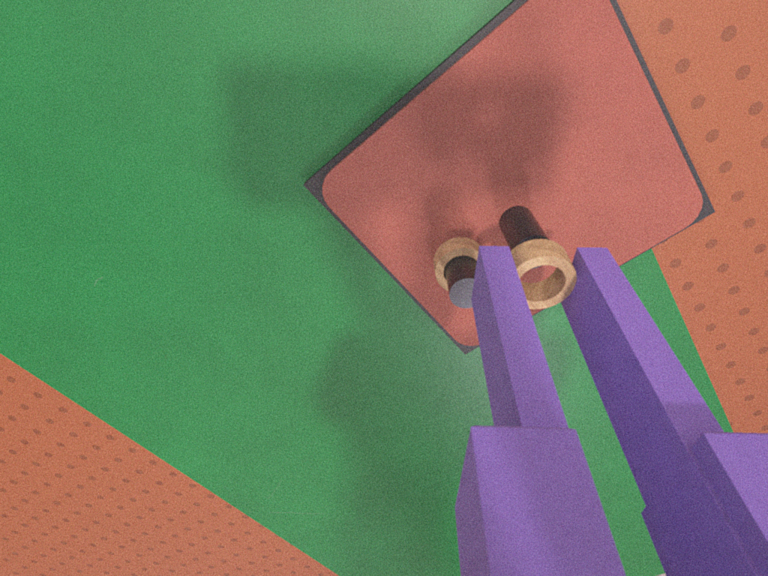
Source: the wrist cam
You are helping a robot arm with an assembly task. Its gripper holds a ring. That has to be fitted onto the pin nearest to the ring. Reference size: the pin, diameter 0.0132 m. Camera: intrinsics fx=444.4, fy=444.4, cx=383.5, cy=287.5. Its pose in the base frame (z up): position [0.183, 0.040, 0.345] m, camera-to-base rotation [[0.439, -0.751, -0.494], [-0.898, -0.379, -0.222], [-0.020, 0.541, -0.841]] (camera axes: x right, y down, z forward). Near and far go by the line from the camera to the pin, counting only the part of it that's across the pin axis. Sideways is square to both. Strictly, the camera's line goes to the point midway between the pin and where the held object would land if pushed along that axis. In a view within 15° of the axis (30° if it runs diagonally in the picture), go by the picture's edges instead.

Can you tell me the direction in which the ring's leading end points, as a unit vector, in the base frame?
[0.10, 0.03, -0.99]
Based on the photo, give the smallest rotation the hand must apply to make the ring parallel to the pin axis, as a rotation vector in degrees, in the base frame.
[-2, 6, 0]
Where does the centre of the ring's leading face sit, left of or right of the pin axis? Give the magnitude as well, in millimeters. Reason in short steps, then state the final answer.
Leading end at (534, 265), pin at (533, 252)
Gap along the axis ≈ 9.5 mm
Pushed straight on, it lands at (527, 251)
Its miss has a component of 5.3 px left
Scale that way ≈ 3.06 px/mm
Offset = 5.3 / 3.06 = 1.7 mm
=> 1.7 mm left
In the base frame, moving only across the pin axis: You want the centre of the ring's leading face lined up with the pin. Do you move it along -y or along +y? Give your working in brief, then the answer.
Move right ≈ 1.7 mm, along [0.86, -0.51, 0.00]
Move farther from the camera ≈ 1.3 mm, along [-0.51, -0.86, 0.00]
y: 1.7 × -0.51 + 1.3 × -0.86 = -2.0 mm
=> -y
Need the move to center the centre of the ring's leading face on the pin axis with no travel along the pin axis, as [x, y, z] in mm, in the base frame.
[0.8, -2.0, 0.0]
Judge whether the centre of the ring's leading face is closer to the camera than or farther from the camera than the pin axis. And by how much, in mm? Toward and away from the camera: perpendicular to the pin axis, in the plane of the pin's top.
1.3 mm closer
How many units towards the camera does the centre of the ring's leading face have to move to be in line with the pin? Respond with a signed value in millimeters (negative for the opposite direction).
-1.3
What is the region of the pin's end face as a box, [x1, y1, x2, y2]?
[513, 234, 552, 268]
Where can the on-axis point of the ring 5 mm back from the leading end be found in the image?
(537, 274)
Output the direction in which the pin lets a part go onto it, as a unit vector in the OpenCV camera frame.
[0.02, -0.54, 0.84]
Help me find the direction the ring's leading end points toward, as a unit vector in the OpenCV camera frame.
[0.04, -0.63, 0.78]
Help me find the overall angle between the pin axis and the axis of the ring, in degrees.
6
